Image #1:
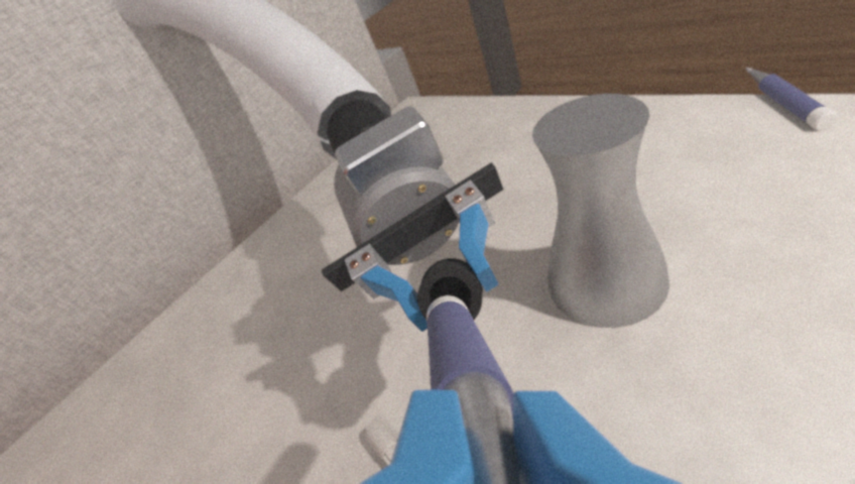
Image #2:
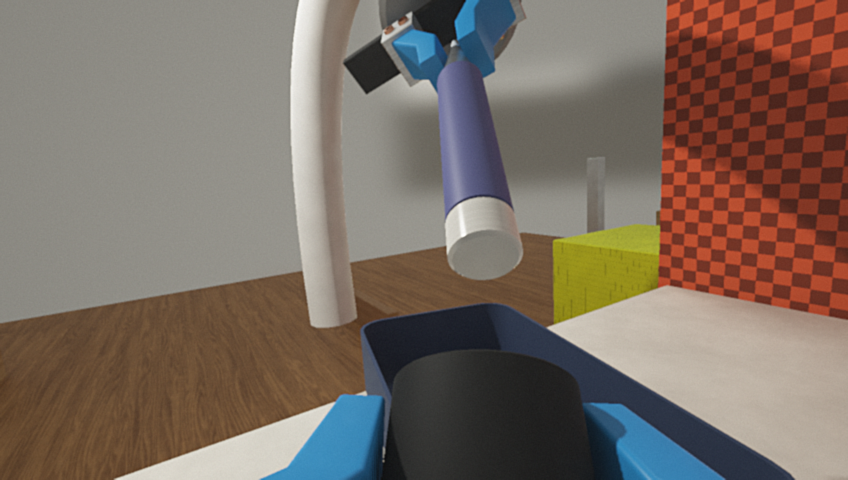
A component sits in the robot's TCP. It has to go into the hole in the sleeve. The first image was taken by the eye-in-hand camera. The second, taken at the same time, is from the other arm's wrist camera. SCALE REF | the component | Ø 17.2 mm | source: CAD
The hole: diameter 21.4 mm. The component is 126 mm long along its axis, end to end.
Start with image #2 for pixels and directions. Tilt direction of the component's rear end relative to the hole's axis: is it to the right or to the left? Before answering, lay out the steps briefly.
Leading end at [485, 259]
50 mm back along its center line: [467, 137]
If it were straight, that would be at [482, 131]
The difference has a component of 14.6 px to the left
At about 3.26 px/mm, that's 14.6 / 3.26 = 4.5 mm
Its rear end leans asin(4.5 / 50) = 5° that way, so its leading end points to the right
Final answer: left

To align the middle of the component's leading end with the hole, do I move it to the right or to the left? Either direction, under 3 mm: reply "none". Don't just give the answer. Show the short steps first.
Leading end at [485, 259], hole at [483, 389]
Gap along the axis ≈ 30.6 mm
Pushed straight in, it lands at [488, 393]
Its miss has a component of 4.9 px to the right
Scale that way ≈ 5.71 px/mm
Offset = 4.9 / 5.71 = 0.9 mm
Final answer: none

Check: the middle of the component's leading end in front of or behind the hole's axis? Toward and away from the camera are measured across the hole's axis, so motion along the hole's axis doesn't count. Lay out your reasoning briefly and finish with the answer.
Leading end at [485, 259], hole at [483, 389]
Gap along the axis ≈ 30.6 mm
Pushed straight in, it lands at [488, 393]
Its miss has a component of 4.1 px away from the viewer
Scale that way ≈ 2.14 px/mm
Offset = 4.1 / 2.14 = 1.9 mm
Final answer: behind

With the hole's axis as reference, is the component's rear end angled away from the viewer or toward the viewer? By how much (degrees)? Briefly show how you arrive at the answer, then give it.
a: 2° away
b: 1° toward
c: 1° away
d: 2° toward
Leading end at [485, 259]
50 mm back along its center line: [467, 137]
If it were straight, that would be at [482, 131]
The difference has a component of 4.8 px away from the viewer
At about 2.74 px/mm, that's 4.8 / 2.74 = 1.8 mm
Its rear end leans asin(1.8 / 50) = 2° that way, so its leading end points toward the viewer
Final answer: a

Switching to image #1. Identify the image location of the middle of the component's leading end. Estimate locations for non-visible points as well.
[447, 316]

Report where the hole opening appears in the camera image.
[449, 298]

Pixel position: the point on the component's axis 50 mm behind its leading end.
[458, 353]

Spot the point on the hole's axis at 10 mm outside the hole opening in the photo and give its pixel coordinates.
[449, 302]

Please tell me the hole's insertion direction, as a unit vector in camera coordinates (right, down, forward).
[0.08, -0.04, 1.00]

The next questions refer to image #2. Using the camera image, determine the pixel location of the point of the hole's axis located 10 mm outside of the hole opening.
[483, 337]

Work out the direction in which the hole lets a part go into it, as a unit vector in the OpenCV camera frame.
[-0.08, 0.75, -0.65]

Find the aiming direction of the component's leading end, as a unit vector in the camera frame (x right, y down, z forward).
[0.01, 0.73, -0.69]

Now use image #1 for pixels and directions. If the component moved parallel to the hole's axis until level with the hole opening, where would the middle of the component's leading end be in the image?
[449, 302]
